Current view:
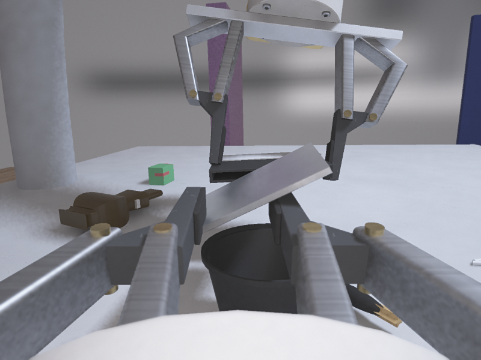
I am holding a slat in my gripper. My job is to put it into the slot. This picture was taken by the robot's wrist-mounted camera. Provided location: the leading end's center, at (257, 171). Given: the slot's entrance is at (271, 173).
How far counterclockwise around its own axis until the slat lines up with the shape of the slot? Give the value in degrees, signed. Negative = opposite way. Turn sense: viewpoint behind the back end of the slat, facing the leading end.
-25
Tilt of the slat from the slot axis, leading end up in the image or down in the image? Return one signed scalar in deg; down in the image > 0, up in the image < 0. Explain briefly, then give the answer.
Leading end at (257, 171)
50 mm back along its center line: (246, 193)
If it were straight, that would be at (264, 193)
The difference has a component of 0.1 px up in the image
At about 2.45 px/mm, that's 0.1 / 2.45 = 0.0 mm
Its back end leans asin(0.0 / 50) = 0° that way
So: 0
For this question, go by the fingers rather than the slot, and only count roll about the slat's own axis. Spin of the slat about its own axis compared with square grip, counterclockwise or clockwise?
counterclockwise
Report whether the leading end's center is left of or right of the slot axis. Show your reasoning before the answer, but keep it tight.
Leading end at (257, 171), slot at (271, 173)
Gap along the axis ≈ 5.9 mm
Pushed straight in, it lands at (256, 169)
Its miss has a component of 14.2 px left
Scale that way ≈ 1.79 px/mm
Offset = 14.2 / 1.79 = 7.9 mm
So: left
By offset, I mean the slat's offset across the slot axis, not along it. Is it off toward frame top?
Yes
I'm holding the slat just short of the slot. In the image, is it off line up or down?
up
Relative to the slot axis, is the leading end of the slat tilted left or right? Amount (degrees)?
right, 8°
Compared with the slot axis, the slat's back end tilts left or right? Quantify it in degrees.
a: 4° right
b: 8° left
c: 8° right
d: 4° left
b
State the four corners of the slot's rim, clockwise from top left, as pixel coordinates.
(211, 172), (330, 167), (330, 175), (212, 180)
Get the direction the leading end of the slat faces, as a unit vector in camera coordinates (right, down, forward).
[0.14, -0.20, 0.97]
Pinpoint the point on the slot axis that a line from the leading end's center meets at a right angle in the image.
(272, 175)
